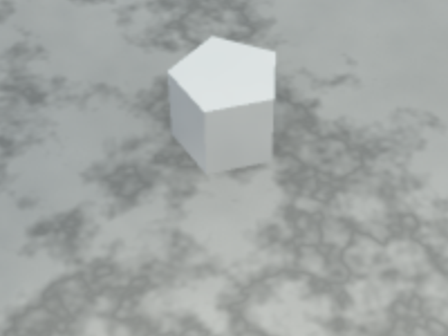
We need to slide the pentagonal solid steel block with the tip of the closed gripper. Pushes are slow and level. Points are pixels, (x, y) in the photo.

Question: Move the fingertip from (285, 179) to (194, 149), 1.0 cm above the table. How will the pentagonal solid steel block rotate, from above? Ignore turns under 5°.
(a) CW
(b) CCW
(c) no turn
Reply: a
